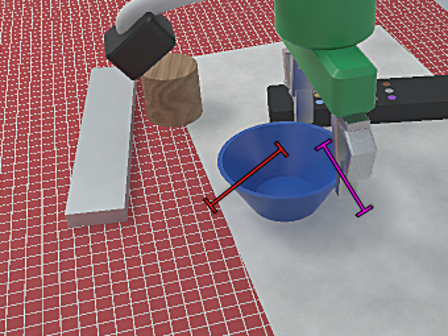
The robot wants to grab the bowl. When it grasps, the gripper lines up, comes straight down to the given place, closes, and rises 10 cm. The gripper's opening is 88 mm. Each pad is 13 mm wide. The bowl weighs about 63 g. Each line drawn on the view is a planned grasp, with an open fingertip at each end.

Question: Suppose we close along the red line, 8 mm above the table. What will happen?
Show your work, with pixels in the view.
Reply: Open fingertips: [210, 205] and [281, 149]
Way in: clear.
The fingers overlap it by 31 mm from their tips.
They meet a corner or a slope.
That's too steep for friction to hold.
Answer: It slips out as the fingers close.
